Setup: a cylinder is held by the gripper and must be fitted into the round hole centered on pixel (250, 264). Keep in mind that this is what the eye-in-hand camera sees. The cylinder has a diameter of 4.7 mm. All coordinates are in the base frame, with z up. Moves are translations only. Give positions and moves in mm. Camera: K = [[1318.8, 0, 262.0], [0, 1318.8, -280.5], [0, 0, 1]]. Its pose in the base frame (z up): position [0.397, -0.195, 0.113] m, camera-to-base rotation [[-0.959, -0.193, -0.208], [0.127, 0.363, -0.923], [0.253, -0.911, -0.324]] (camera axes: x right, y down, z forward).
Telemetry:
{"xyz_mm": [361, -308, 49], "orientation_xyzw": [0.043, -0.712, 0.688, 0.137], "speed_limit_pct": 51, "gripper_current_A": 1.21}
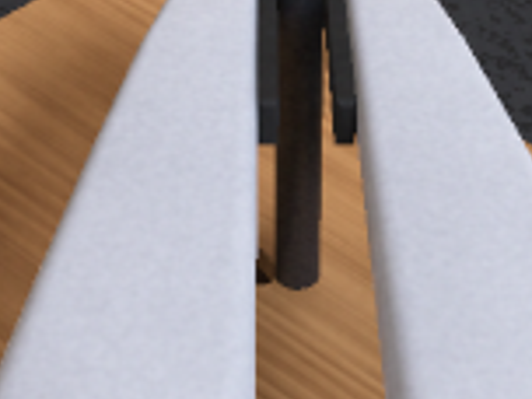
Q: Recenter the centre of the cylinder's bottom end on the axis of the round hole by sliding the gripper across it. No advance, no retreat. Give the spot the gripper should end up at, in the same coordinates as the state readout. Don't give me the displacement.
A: [366, -310, 49]
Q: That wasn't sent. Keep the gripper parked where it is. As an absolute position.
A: [361, -308, 49]
